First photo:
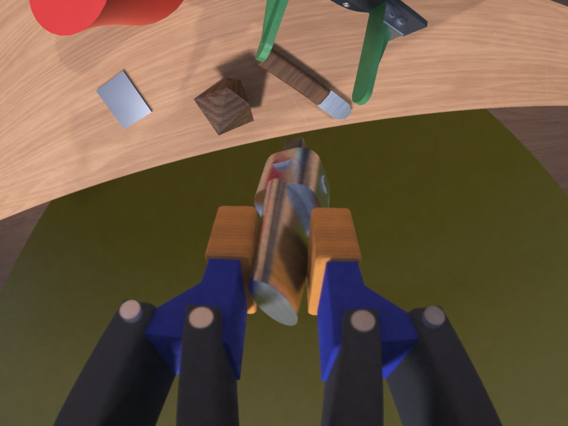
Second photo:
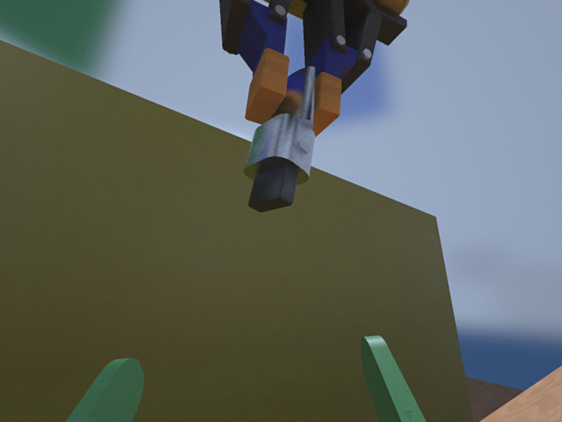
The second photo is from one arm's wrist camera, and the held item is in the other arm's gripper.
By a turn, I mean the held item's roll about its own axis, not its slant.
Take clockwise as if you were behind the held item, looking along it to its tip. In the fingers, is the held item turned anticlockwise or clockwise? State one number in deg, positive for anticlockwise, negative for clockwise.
+22

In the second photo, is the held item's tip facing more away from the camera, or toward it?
toward
